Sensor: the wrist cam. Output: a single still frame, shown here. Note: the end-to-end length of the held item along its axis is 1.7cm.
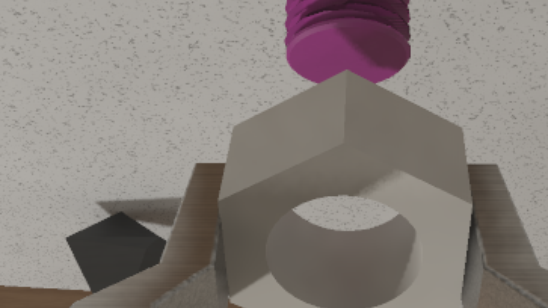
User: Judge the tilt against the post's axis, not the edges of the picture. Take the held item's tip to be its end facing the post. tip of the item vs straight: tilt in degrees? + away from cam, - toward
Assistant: +29°

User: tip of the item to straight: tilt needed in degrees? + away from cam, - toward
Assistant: -29°

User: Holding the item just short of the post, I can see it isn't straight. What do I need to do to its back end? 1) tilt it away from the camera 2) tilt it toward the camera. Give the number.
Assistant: 1
